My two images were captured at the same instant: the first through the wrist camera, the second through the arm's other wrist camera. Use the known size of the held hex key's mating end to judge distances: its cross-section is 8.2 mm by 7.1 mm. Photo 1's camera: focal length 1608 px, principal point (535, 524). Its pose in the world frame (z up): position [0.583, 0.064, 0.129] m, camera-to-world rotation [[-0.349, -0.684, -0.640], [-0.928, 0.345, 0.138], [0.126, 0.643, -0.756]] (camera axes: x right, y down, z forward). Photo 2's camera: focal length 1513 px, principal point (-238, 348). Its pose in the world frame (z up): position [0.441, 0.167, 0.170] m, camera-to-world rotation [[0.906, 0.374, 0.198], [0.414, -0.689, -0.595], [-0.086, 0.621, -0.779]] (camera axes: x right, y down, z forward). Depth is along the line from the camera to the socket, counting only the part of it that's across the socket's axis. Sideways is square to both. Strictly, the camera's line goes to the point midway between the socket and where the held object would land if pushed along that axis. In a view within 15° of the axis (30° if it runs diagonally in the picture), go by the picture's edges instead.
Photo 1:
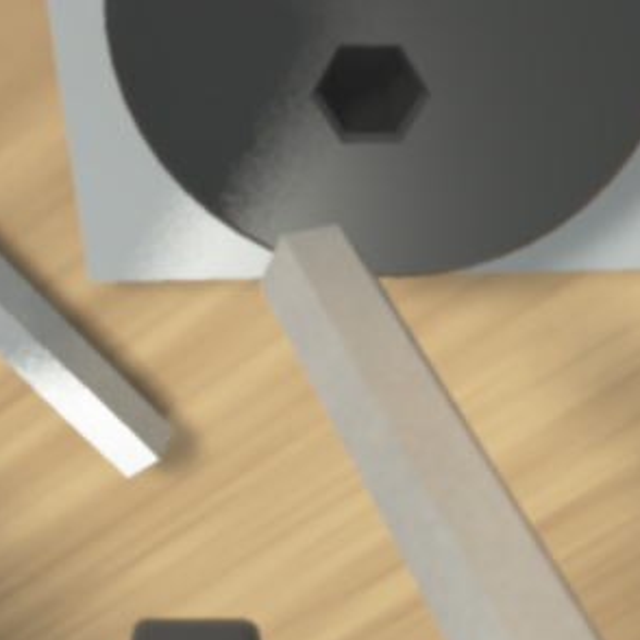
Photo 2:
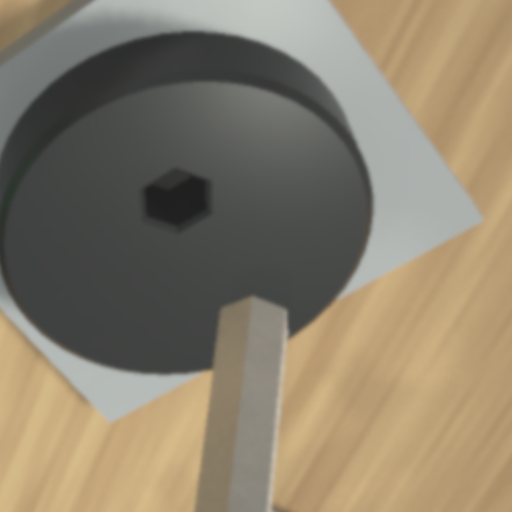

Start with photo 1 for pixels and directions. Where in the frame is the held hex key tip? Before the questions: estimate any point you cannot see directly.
(311, 269)

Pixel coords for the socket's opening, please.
(370, 95)

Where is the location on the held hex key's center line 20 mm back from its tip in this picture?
(401, 425)

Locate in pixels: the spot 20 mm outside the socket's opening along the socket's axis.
(383, 208)

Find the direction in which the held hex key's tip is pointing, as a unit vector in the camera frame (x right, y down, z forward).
[-0.39, -0.61, 0.69]

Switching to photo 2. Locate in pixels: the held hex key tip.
(254, 318)

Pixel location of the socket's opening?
(176, 201)

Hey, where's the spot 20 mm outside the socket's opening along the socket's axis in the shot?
(197, 290)

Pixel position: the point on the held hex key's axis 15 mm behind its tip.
(243, 416)

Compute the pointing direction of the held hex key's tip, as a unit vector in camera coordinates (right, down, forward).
[0.28, -0.72, 0.63]

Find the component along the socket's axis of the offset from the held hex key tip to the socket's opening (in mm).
29.7

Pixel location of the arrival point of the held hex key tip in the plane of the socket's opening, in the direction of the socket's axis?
(216, 181)

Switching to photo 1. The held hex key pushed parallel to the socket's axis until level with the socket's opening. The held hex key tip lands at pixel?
(304, 90)

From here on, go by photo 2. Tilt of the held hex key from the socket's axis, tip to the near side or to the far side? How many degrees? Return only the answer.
5 degrees to the near side

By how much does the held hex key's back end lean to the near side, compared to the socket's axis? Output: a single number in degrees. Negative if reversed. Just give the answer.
-5

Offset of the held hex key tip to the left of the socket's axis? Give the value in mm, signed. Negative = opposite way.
-5.6

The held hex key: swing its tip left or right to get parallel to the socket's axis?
Left

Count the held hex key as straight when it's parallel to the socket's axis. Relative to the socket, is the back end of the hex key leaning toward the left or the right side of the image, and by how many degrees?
Toward the left side, 15 degrees

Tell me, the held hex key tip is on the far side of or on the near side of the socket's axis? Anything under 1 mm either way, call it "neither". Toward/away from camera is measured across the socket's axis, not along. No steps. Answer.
Near side
